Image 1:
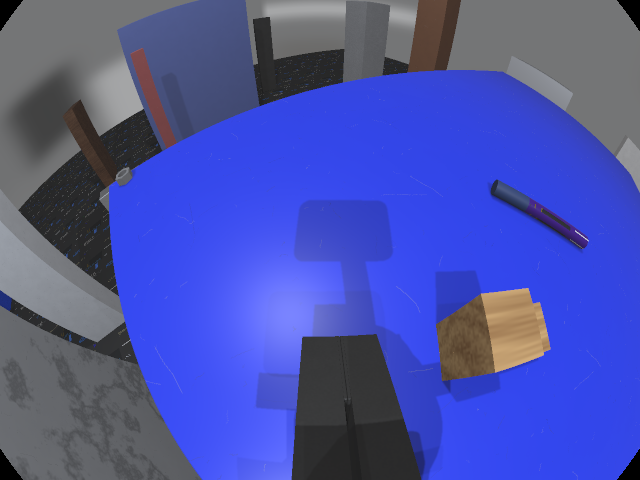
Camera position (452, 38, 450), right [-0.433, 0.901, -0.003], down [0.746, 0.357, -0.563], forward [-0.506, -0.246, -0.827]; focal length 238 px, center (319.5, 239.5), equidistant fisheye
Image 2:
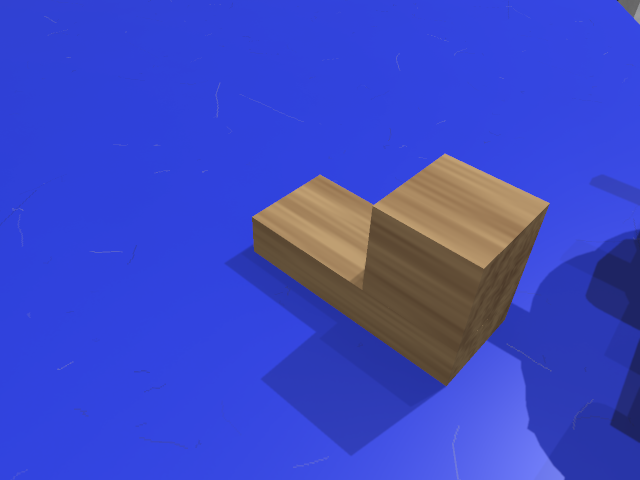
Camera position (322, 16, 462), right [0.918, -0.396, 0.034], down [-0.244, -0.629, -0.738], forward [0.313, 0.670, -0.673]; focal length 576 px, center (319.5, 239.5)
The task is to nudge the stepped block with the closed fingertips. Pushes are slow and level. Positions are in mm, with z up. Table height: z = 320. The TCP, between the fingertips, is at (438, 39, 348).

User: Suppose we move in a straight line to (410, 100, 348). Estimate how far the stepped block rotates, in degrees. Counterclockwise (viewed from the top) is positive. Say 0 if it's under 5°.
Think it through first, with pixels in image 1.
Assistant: The push goes from (339, 354) to (475, 340).
In image 1, it goes mostly right.
The center of mass is at (497, 338). Projected to the push's height, it's at (507, 333).
The push's line passes through the center of mass.
Pushing right, through the center of mass, slides it with almost no turn.
Answer: 0

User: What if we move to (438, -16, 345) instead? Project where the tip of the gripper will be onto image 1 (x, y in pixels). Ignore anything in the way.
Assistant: (233, 301)

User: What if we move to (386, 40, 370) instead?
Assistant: (392, 233)

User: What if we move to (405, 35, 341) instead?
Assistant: (356, 290)

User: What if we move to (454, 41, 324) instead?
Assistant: (325, 388)
